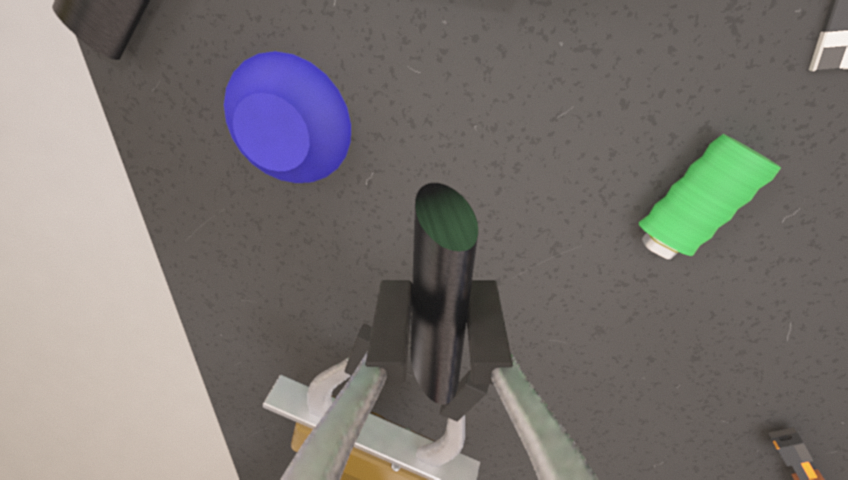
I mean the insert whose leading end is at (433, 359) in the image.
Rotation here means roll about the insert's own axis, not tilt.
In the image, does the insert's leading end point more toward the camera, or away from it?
away

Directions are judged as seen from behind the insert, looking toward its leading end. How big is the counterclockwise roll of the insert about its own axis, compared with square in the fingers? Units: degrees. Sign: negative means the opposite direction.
11
